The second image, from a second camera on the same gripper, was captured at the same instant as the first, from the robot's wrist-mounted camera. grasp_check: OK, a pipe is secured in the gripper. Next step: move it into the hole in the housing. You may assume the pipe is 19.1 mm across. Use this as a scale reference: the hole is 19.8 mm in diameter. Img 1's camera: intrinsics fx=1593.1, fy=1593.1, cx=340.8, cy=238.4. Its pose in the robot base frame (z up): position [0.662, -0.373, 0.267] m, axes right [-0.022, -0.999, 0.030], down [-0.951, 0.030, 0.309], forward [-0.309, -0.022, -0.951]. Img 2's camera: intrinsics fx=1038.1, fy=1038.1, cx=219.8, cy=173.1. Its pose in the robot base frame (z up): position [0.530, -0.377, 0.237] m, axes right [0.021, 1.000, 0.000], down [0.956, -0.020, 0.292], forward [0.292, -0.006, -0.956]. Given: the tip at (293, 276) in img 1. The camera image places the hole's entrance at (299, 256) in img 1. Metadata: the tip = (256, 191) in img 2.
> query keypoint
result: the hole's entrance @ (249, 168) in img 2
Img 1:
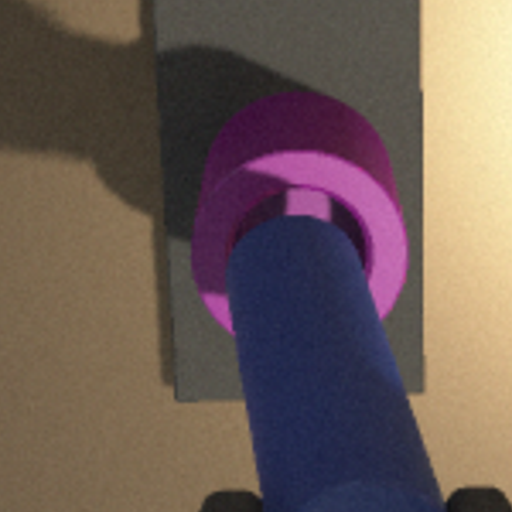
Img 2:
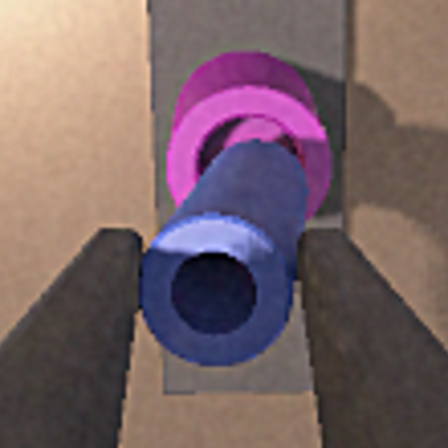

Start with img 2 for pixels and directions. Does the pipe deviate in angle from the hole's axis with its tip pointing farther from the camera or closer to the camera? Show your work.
Tip at (256, 191)
50 mm back along its center line: (227, 260)
If it were straight, that would be at (268, 304)
The difference has a component of 46.0 px closer to the camera
At about 6.83 px/mm, that's 46.0 / 6.83 = 6.7 mm
Its rear end leans asin(6.7 / 50) = 8° that way, so its tip points farther from the camera
Answer: farther
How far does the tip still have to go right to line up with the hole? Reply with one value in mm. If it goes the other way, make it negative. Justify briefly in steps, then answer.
Tip at (256, 191), hole at (249, 168)
Gap along the axis ≈ 11.6 mm
Pushed straight in, it lands at (254, 172)
Its miss has a component of 4.4 px right
Scale that way ≈ 5.19 px/mm
Offset = 4.4 / 5.19 = 0.8 mm
Answer: -0.8
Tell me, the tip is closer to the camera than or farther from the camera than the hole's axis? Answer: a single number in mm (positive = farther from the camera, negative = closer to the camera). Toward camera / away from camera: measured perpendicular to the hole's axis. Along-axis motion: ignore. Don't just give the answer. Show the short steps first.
Img 2: tip at (256, 191), hole at (249, 168)
Img 1: tip at (293, 276), hole at (299, 256)
Let g be the gap along the axis, d the offset away from img 2's camera, and s the offset to the right in img 2
s ≈ 0.8 mm
In img 2 it looks 4.3 mm out along the axis: 0.29 g + 0.96 d - 0.01 s = 4.3
In img 1 it looks 2.9 mm out along the axis: 0.32 g - 0.94 d + 0.09 s = 2.9
Solving: g = 11.7 mm, d = 1.0 mm
Answer: 1.0
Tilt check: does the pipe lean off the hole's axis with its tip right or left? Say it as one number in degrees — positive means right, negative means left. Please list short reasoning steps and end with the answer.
Tip at (256, 191)
50 mm back along its center line: (227, 260)
If it were straight, that would be at (268, 304)
The difference has a component of 36.2 px left
At about 7.38 px/mm, that's 36.2 / 7.38 = 4.9 mm
Its rear end leans asin(4.9 / 50) = 6° that way, so its tip points right
Answer: 6
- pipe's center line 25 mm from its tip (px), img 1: (315, 364)
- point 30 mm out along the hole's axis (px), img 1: (300, 330)
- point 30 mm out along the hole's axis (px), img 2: (254, 220)
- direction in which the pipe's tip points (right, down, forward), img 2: [0.11, -0.17, 0.98]
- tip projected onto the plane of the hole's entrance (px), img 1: (293, 250)
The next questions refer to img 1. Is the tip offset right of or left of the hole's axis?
left
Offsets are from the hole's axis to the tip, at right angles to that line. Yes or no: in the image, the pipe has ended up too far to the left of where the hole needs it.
Yes
